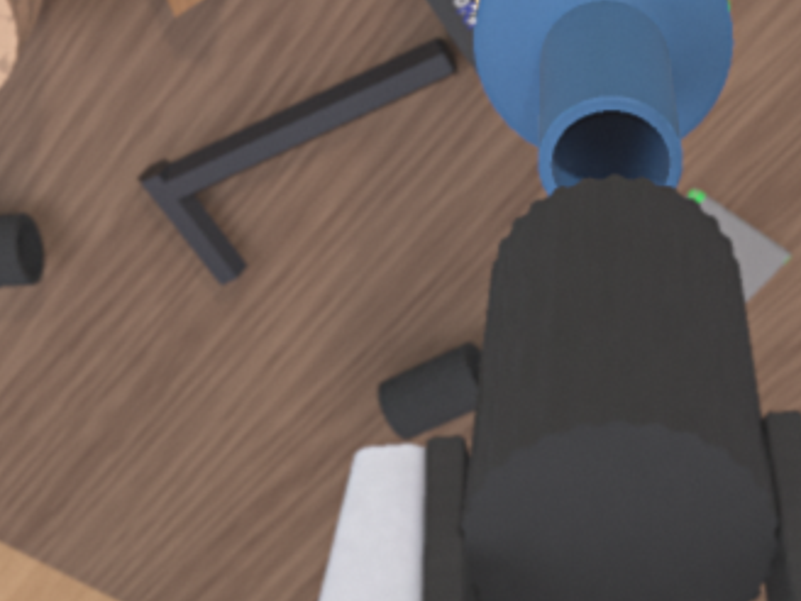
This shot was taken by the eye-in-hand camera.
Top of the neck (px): (610, 165)
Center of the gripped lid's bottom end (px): (616, 289)
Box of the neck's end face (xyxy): [538, 97, 683, 228]
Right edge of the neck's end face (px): (683, 161)
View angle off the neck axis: 29 degrees
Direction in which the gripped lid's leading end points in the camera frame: [-0.02, -0.63, 0.77]
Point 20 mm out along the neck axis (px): (619, 319)
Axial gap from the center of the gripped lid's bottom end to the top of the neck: 19.5 mm
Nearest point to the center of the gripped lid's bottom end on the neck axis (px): (619, 315)
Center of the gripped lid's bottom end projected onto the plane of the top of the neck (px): (607, 141)
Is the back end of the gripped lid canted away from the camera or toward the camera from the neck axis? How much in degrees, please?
2 degrees toward
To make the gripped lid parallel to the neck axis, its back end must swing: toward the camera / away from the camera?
Away
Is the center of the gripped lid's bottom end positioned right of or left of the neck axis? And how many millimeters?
0.1 mm left
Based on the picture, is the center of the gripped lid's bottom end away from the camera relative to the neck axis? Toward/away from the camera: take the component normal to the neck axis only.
No
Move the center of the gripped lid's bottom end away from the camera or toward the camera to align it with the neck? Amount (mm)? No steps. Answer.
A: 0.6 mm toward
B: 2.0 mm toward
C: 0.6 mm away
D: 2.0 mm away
D
